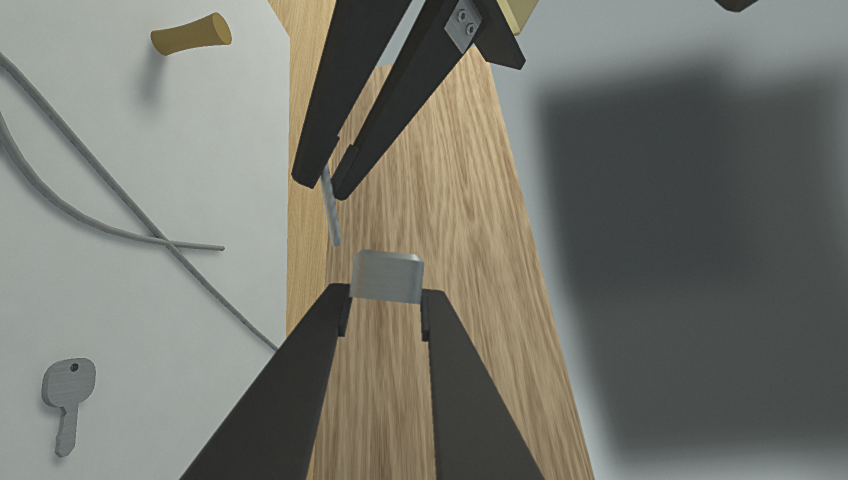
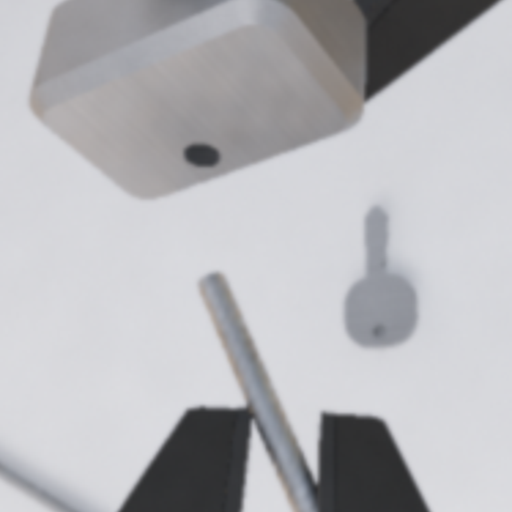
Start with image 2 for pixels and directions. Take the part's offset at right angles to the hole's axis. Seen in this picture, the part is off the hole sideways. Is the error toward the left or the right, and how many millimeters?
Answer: Toward the right, 3 mm

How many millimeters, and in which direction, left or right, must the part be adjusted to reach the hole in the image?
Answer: 3 mm, left

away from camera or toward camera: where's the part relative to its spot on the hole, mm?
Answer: away from camera, 22 mm

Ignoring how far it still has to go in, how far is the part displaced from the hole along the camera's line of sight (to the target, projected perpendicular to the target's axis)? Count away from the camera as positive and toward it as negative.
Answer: +22 mm

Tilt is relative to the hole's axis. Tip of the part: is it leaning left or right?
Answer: Left.

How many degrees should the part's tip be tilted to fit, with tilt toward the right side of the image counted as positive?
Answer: 25°

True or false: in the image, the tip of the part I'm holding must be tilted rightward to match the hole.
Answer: True
